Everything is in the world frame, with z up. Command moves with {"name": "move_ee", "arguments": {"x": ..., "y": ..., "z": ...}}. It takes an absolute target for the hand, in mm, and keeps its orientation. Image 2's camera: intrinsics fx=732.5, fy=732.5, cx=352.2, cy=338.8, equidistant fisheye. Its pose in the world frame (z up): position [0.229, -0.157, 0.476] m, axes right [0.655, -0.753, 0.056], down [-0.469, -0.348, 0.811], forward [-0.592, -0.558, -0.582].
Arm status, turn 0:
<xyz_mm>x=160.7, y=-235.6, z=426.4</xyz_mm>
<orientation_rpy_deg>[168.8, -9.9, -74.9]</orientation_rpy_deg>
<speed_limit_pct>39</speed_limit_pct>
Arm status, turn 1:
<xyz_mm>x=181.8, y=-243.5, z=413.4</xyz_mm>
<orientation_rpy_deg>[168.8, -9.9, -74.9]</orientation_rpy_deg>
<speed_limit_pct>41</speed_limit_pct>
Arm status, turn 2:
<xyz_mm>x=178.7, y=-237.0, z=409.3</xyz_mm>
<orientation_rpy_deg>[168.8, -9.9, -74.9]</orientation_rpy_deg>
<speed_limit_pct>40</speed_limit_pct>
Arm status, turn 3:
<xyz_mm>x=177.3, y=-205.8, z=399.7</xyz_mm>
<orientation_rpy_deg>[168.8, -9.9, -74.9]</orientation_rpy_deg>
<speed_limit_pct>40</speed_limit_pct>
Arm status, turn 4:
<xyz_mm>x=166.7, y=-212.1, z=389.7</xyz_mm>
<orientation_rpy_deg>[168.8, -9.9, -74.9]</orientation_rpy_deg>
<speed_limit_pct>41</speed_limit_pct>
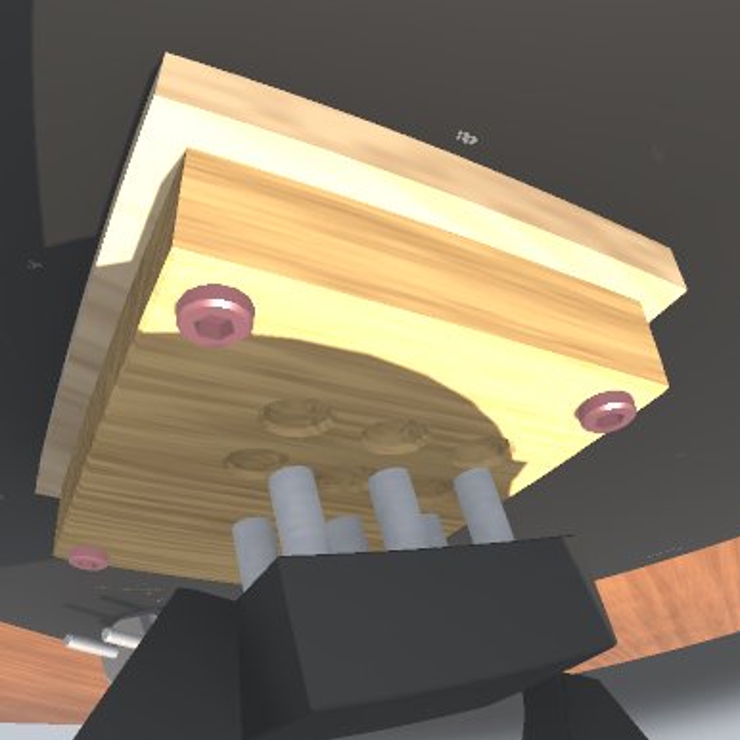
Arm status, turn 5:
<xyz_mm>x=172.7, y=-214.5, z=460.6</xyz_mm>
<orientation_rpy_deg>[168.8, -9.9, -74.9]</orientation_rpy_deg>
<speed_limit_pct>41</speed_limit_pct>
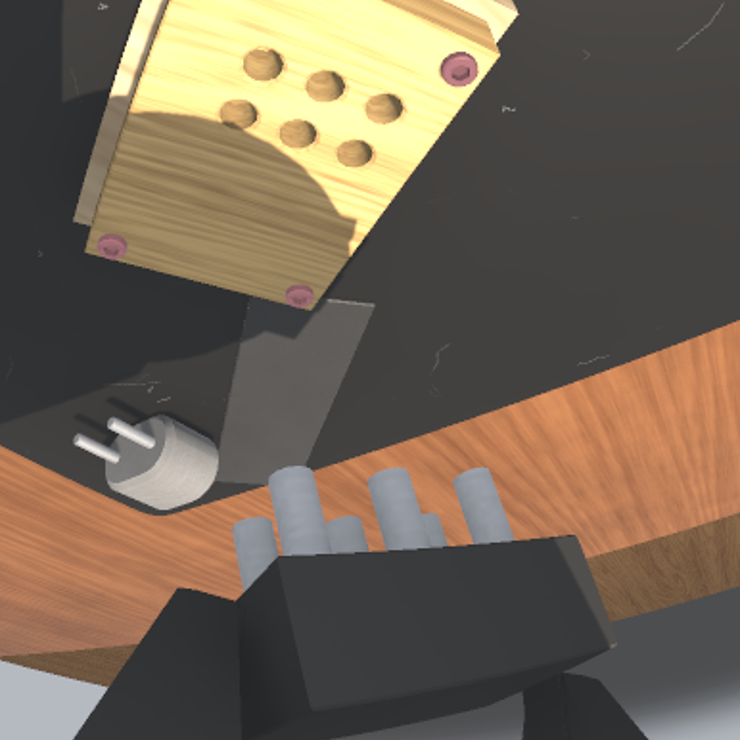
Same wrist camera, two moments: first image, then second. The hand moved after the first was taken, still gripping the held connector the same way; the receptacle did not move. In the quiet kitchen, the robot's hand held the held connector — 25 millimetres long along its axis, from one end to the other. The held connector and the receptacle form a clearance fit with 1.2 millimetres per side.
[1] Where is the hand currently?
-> x=172.7, y=-214.5, z=460.6

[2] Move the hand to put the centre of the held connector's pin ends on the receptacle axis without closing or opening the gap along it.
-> {"name": "move_ee", "arguments": {"x": 168.8, "y": -211.7, "z": 460.6}}

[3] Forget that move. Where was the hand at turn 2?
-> x=178.7, y=-237.0, z=409.3

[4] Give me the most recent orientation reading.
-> [168.8, -9.9, -74.9]

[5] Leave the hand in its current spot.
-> {"name": "move_ee", "arguments": {"x": 172.7, "y": -214.5, "z": 460.6}}
